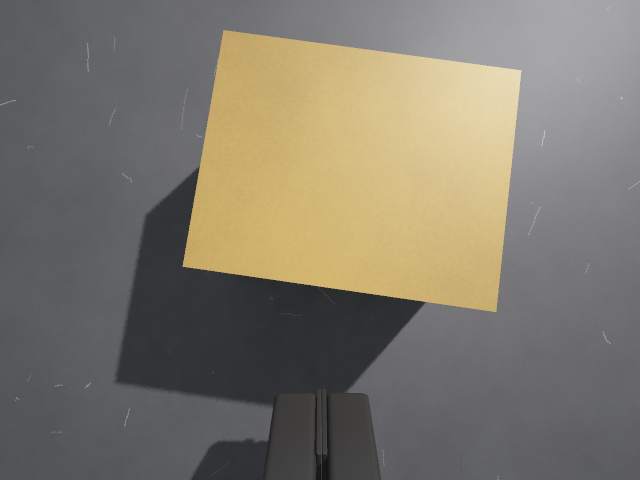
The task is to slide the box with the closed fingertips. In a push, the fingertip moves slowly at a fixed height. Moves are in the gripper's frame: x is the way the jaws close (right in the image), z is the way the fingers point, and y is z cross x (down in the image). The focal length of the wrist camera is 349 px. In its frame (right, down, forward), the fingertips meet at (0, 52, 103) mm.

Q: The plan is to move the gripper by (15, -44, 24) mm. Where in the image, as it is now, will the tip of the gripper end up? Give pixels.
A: (369, 247)

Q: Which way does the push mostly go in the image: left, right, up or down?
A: up

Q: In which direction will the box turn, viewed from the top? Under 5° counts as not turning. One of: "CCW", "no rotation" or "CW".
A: CCW
